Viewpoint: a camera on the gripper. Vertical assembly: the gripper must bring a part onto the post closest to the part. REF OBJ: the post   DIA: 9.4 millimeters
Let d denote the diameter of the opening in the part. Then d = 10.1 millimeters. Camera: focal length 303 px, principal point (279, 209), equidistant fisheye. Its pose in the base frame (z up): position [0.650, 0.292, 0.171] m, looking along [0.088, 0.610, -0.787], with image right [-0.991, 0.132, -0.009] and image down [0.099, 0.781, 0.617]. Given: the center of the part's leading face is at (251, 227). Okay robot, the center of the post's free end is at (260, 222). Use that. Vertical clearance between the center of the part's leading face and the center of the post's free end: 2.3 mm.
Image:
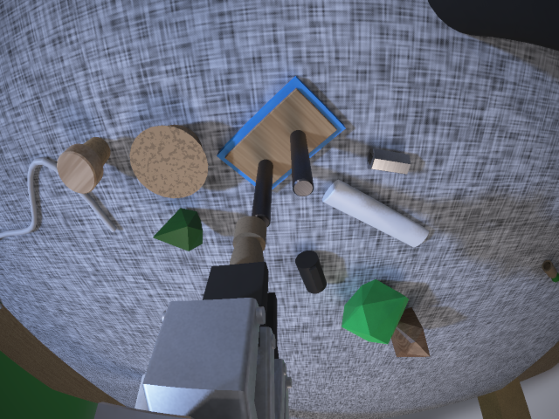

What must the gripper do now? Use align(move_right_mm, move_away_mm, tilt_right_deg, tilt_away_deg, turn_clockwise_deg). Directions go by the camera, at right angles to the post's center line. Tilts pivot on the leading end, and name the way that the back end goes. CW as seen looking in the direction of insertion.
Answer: align(4.1, -1.6, 0, 0, 0)

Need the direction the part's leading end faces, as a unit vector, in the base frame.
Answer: [0.00, 0.00, -1.00]

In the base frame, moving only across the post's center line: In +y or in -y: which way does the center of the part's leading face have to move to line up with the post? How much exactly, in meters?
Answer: -y, 0.0005 m

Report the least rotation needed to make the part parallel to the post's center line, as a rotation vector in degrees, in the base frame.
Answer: [0, 0, 0]
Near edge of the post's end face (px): (261, 216)
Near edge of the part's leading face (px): (252, 215)
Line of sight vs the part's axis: 41.8°
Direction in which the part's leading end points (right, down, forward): [0.01, -0.62, 0.79]
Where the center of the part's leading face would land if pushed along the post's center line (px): (251, 224)
